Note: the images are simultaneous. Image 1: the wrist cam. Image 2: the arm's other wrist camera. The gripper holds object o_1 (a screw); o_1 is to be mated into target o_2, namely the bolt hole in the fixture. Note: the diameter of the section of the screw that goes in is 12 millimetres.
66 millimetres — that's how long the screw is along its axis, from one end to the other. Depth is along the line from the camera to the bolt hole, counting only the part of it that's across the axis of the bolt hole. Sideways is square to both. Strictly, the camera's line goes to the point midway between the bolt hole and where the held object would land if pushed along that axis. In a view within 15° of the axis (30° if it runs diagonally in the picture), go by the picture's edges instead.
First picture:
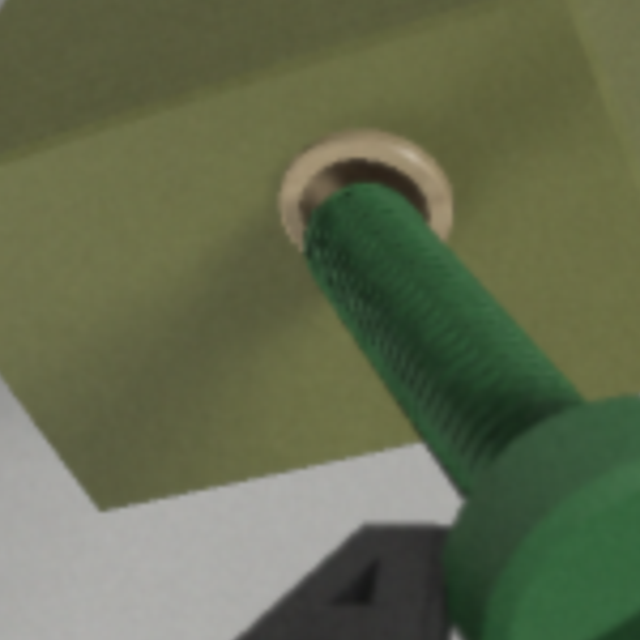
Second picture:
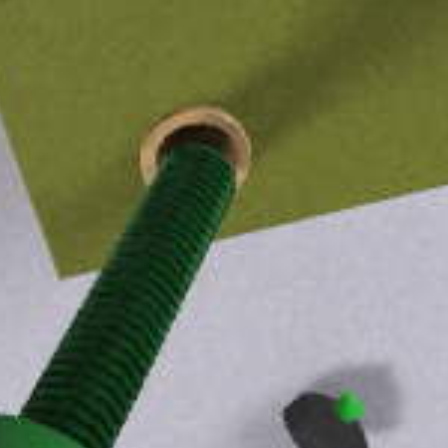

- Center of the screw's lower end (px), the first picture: (358, 237)
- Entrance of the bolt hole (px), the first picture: (364, 213)
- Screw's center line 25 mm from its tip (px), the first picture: (443, 346)
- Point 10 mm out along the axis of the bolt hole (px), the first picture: (350, 276)
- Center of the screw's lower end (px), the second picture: (200, 173)
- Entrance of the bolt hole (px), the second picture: (196, 161)
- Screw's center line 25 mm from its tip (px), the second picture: (142, 286)
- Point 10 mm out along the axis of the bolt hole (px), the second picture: (207, 193)
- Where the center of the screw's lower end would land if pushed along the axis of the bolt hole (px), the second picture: (196, 161)
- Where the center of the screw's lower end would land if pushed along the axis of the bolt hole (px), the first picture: (364, 213)
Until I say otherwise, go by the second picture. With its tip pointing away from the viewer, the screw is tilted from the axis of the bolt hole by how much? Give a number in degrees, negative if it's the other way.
-2
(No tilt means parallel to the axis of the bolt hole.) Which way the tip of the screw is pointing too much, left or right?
It points too much to the right.
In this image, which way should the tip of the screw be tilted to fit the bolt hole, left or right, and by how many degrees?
Left, 29 degrees
